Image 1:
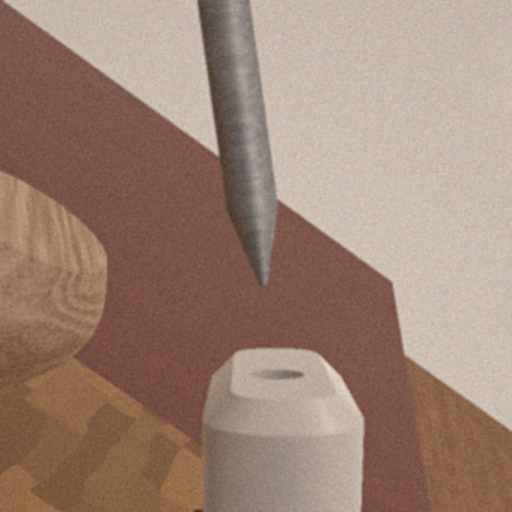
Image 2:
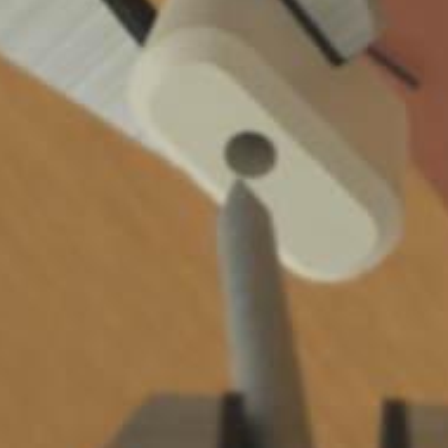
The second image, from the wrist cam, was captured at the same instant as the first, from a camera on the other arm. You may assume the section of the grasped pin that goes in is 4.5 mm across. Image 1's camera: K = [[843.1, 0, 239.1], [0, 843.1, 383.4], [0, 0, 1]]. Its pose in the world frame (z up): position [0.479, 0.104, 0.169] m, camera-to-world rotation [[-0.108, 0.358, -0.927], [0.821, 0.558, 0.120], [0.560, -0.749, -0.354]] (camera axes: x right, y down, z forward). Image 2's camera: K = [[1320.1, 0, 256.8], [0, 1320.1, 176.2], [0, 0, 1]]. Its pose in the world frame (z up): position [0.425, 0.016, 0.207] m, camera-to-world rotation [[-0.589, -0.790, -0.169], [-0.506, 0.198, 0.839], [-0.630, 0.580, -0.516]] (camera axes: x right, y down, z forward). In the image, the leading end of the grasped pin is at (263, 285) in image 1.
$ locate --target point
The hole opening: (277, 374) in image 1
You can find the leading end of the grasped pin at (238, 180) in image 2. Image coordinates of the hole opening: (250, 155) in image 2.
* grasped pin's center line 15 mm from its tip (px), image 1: (239, 112)
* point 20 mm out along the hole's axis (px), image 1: (279, 146)
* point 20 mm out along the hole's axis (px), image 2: (217, 277)
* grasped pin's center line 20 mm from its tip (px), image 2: (259, 320)
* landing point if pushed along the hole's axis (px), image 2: (250, 135)
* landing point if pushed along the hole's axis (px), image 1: (262, 377)

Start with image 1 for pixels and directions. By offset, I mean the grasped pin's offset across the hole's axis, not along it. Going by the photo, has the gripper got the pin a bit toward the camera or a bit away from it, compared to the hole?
A bit toward the camera, 1.4 mm.

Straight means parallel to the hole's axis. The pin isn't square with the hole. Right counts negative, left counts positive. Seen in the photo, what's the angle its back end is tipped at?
9°

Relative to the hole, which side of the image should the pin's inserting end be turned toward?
Left

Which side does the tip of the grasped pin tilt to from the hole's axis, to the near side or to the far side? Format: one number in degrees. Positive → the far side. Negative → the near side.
-9

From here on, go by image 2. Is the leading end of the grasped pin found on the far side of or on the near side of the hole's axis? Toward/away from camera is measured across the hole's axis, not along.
near side

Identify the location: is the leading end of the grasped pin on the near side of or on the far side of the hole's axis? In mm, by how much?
near side, 1.9 mm
